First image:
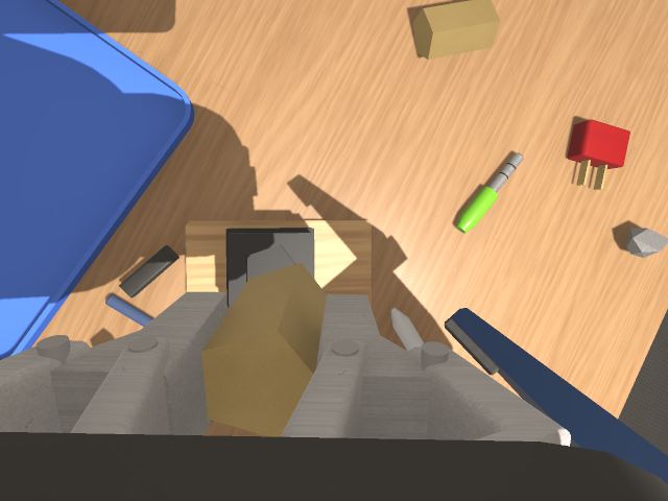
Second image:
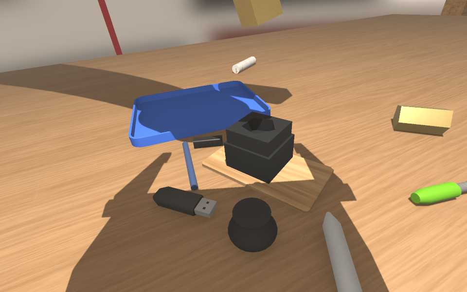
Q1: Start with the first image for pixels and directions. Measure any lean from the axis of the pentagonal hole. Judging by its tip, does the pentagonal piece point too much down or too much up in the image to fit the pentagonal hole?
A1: up

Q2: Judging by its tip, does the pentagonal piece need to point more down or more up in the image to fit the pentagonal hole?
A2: down

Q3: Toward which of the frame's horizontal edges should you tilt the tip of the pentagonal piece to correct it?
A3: Toward the bottom edge

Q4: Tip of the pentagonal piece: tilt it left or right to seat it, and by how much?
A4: Left by 11.2°

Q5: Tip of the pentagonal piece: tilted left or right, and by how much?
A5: Right by 11.2°

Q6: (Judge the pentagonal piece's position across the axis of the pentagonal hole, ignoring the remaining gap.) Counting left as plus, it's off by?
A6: -4 mm

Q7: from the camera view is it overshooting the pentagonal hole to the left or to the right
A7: to the right
